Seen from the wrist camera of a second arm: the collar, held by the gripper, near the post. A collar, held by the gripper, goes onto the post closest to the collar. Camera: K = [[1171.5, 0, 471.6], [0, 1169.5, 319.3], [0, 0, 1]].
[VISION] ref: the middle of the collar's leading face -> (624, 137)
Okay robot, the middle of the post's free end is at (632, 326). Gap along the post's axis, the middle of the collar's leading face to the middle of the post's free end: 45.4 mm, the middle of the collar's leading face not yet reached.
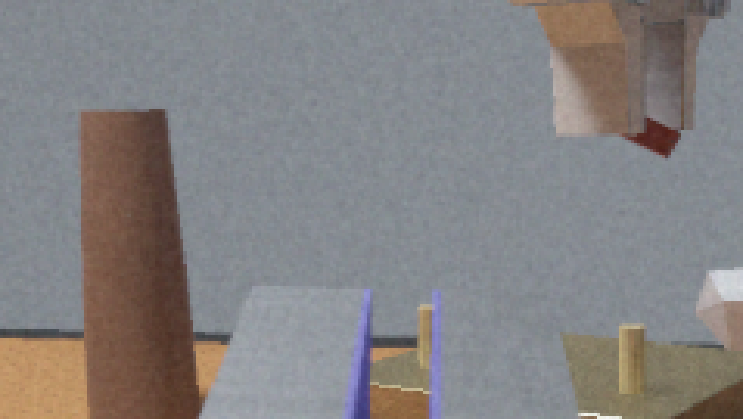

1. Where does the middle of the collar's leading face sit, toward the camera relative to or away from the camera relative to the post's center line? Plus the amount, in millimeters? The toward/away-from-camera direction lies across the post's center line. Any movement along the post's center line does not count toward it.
Unclear from this view: somewhere between 11 mm toward and 7 mm away. A closer look or another angle would help.
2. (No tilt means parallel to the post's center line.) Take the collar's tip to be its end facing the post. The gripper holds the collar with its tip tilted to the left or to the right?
The tip is tilted to the left.
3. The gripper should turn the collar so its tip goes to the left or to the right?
So the tip goes to the right.
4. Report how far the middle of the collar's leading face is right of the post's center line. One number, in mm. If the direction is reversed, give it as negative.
-2
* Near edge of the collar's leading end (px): (624, 138)
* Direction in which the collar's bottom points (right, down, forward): [-0.44, 0.88, 0.19]
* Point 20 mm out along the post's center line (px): (632, 244)
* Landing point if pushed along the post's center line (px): (623, 327)
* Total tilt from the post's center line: 27.5°
